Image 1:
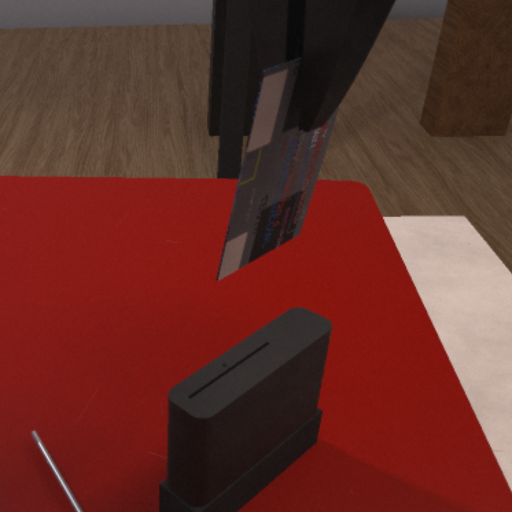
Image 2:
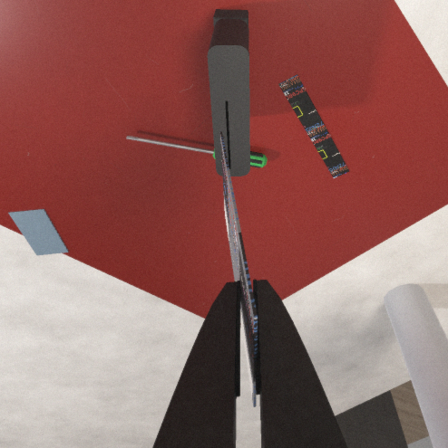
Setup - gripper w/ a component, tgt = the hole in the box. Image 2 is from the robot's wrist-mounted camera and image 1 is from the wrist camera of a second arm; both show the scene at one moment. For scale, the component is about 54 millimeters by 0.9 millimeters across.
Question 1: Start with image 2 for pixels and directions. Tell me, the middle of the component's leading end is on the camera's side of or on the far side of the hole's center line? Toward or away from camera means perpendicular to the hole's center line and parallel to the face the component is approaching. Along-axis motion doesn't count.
Camera's side

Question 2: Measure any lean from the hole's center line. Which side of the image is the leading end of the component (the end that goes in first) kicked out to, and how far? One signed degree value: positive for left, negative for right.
9°

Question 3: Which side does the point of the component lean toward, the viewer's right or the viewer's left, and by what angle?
The viewer's left, 9°

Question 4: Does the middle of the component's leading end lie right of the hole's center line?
No

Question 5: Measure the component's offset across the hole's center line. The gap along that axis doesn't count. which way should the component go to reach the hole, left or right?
right
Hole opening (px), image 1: (230, 368)
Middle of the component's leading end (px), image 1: (259, 256)
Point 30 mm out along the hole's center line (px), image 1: (235, 315)
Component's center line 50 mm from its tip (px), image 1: (288, 149)
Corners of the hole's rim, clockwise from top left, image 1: (188, 396), (266, 342), (268, 344), (191, 397)
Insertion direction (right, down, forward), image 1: [0.03, 0.82, 0.56]
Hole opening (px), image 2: (228, 137)
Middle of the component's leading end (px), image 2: (223, 176)
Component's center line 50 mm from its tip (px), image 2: (237, 261)
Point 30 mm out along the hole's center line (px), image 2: (226, 166)
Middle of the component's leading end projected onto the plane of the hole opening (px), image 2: (227, 120)
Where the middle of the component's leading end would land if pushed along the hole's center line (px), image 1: (249, 356)

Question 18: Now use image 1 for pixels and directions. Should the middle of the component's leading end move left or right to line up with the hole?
Left
